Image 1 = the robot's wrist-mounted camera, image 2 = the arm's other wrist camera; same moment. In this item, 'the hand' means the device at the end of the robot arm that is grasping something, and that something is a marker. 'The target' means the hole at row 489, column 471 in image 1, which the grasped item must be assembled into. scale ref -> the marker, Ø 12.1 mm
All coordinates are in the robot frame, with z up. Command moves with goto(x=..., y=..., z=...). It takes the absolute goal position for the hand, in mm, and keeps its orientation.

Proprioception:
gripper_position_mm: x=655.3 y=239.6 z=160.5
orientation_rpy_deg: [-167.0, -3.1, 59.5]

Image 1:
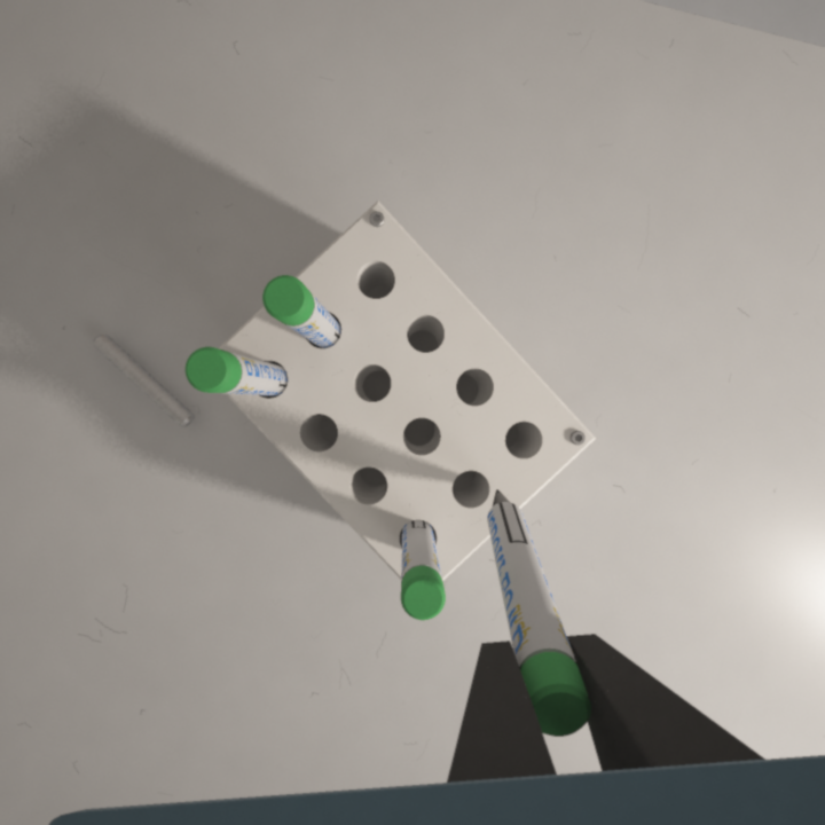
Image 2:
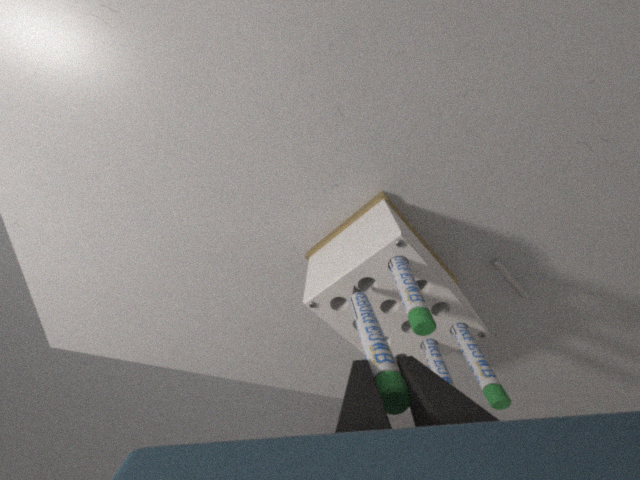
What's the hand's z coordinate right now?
160.5

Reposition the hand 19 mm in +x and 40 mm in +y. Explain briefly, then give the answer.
Now at x=655.3 y=239.6 z=160.5
Move by x=19.0 y=40.0 z=0.0
x: 655.3 + 19.0 = 674.3
y: 239.6 + 40.0 = 279.6
z: 160.5 + 0.0 = 160.5
Final answer: goto(x=674.3, y=279.6, z=160.5)
